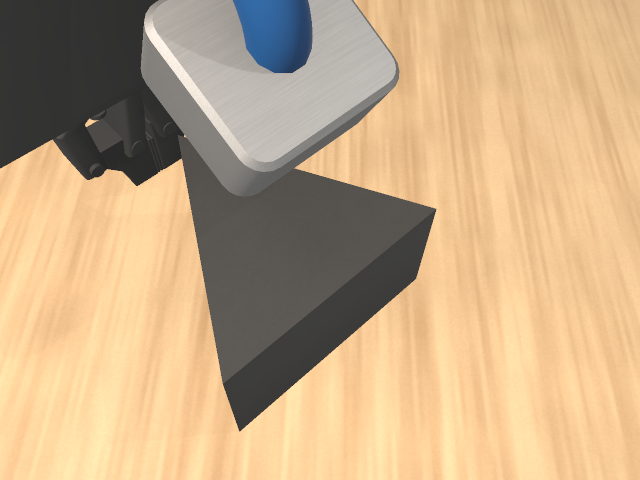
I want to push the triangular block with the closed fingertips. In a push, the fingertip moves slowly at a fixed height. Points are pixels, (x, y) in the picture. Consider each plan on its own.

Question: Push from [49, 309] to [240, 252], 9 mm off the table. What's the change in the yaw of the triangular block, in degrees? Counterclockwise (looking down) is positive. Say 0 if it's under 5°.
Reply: -46

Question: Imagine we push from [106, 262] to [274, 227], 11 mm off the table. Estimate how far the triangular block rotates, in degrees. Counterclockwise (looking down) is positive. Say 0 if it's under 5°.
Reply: -55

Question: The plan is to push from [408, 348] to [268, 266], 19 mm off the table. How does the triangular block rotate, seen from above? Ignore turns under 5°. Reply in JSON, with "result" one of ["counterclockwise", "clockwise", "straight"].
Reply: {"result": "straight"}

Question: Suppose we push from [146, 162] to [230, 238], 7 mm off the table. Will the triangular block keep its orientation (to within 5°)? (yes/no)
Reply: yes

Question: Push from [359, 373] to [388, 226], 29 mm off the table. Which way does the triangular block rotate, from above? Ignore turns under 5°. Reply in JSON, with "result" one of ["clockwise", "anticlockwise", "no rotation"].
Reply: {"result": "anticlockwise"}

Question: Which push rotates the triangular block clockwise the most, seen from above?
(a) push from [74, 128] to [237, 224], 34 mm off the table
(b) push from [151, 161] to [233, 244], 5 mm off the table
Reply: (a)
